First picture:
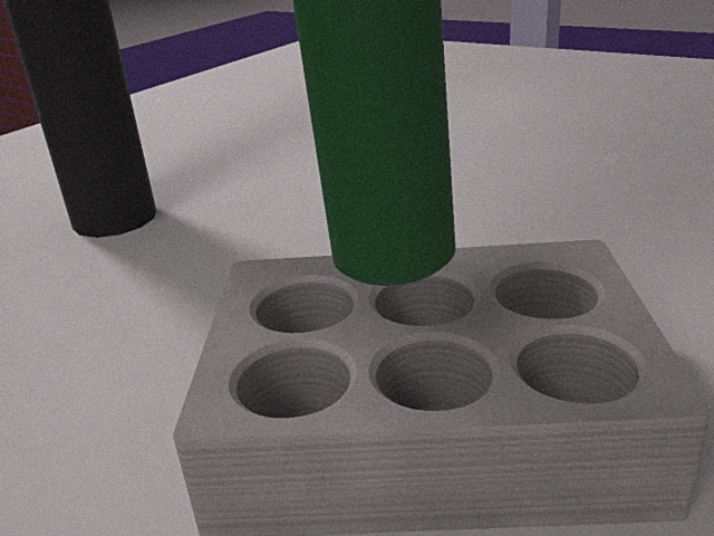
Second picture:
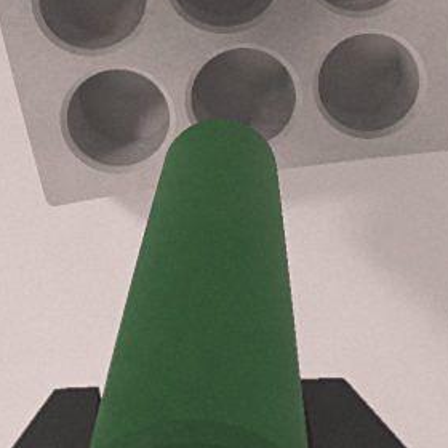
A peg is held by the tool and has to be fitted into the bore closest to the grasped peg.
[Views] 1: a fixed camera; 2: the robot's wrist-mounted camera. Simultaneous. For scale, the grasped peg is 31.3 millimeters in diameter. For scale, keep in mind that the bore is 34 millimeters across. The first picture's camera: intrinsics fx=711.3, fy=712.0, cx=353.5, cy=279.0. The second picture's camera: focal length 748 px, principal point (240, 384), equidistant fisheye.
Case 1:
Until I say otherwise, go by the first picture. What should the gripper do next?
Swing the peg's rear end 2.6° right, pivoting on its leading end. Move the peg 9.3 mm right and 8.2 mm away from the camera. Then guide it straight in.
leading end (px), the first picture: (394, 258)
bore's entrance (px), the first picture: (433, 368)
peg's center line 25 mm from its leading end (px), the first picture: (384, 166)
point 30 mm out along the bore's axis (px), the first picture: (430, 279)
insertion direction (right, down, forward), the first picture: [0.08, 0.87, 0.49]
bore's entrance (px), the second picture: (243, 99)
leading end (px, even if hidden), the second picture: (220, 170)
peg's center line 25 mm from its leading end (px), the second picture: (217, 205)
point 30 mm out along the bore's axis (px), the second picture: (248, 126)
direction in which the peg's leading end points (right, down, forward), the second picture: [0.00, -0.60, 0.80]
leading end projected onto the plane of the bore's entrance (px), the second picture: (217, 127)
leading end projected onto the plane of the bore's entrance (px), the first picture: (401, 386)
